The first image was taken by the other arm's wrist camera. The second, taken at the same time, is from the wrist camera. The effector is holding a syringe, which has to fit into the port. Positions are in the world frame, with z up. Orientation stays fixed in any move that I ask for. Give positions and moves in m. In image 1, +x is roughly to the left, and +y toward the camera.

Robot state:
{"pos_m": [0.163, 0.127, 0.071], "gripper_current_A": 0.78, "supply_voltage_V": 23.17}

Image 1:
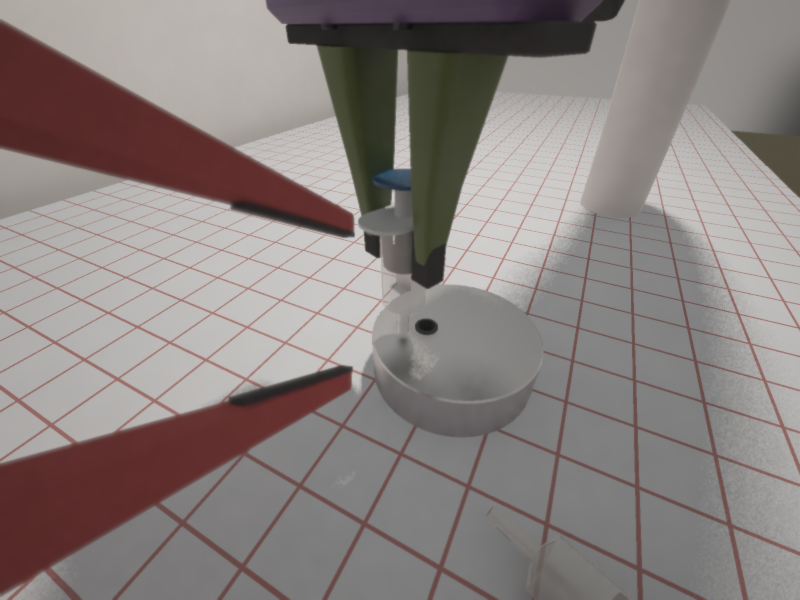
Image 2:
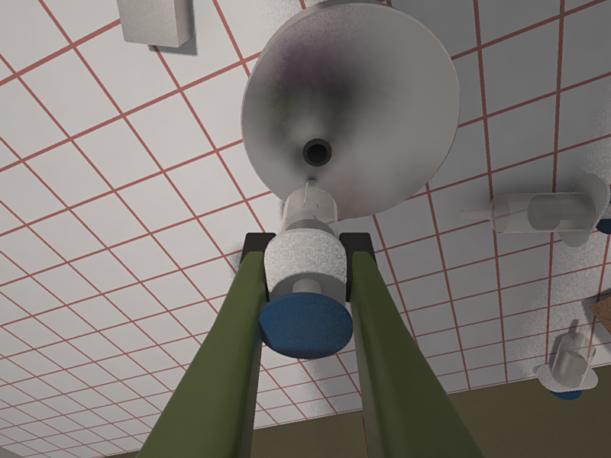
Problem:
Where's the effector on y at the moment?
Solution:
0.127 m
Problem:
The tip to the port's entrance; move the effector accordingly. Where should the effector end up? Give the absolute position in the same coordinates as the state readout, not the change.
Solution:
[0.150, 0.120, 0.071]
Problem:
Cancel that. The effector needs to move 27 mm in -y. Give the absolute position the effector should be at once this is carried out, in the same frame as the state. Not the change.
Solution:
[0.163, 0.100, 0.071]
